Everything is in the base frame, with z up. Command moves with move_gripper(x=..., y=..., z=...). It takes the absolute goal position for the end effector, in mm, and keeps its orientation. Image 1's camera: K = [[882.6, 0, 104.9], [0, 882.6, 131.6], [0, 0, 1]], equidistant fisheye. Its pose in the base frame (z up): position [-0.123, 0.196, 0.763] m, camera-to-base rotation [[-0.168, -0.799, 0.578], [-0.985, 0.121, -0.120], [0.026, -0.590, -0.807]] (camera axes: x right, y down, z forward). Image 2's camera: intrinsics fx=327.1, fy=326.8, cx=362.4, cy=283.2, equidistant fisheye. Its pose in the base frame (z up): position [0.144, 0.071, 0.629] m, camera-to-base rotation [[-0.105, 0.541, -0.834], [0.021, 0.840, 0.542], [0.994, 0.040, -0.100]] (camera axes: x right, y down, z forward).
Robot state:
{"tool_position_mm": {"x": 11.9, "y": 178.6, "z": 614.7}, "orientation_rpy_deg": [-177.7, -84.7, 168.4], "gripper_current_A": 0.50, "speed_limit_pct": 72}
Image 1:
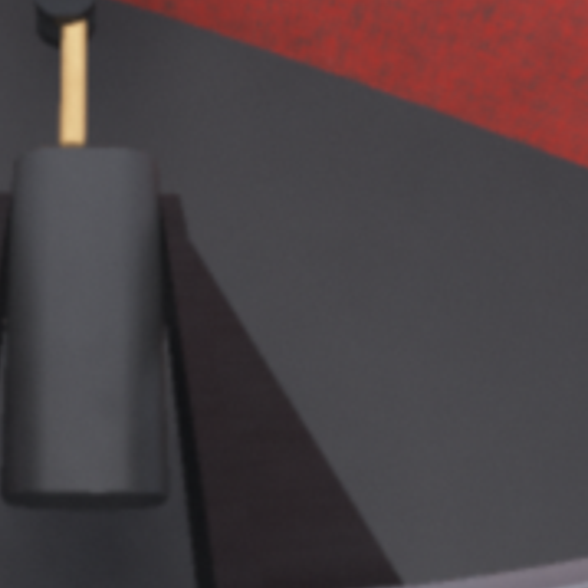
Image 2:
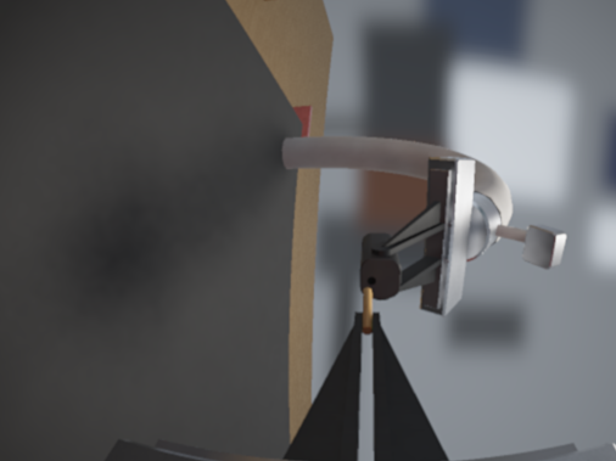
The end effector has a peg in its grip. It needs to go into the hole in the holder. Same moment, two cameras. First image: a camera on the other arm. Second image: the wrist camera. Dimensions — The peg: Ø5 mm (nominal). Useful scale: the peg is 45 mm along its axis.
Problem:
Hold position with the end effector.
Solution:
move_gripper(x=11.9, y=178.6, z=614.7)
